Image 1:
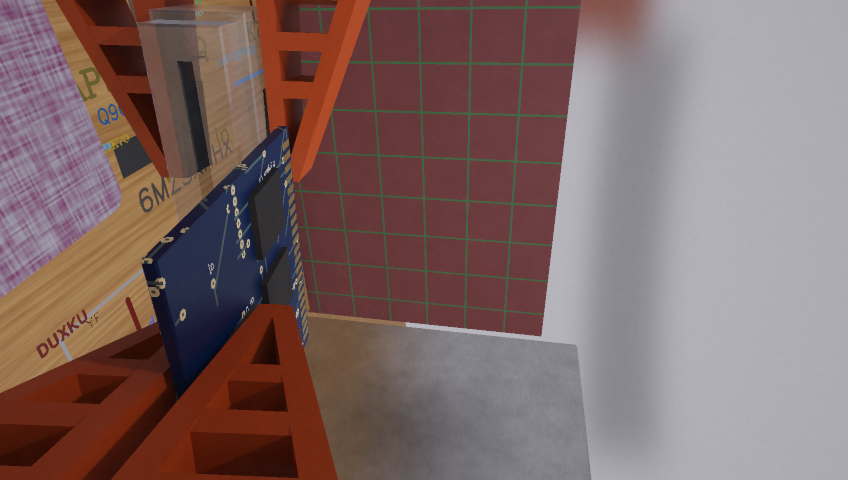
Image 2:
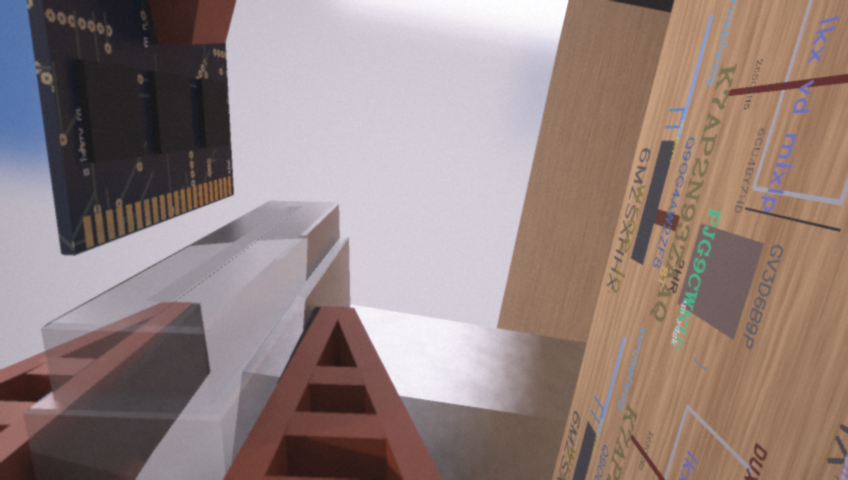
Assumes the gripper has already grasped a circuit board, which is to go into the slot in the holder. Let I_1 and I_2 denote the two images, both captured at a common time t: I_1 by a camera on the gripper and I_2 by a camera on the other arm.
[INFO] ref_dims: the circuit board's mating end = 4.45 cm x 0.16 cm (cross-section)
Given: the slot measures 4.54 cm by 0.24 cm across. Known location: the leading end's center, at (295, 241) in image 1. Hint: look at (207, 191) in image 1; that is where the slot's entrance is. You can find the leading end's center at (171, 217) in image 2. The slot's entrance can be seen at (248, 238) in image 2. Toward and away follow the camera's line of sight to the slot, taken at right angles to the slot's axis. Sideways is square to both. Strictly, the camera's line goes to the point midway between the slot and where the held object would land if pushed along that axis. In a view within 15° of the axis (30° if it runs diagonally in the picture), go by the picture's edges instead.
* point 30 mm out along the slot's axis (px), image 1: (112, 280)
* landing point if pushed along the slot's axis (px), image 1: (296, 240)
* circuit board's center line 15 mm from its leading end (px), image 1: (271, 286)
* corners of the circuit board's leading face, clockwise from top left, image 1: (278, 127), (288, 127), (309, 333), (301, 333)
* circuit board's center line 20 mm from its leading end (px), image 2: (160, 81)
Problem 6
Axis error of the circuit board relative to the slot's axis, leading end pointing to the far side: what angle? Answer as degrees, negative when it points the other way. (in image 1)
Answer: -1
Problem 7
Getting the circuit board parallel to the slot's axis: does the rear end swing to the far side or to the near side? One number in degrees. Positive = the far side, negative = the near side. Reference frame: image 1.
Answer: -1
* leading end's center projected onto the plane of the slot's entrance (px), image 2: (172, 220)
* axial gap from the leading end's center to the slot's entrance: 0.6 mm
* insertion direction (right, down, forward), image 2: [-0.02, 0.97, 0.24]
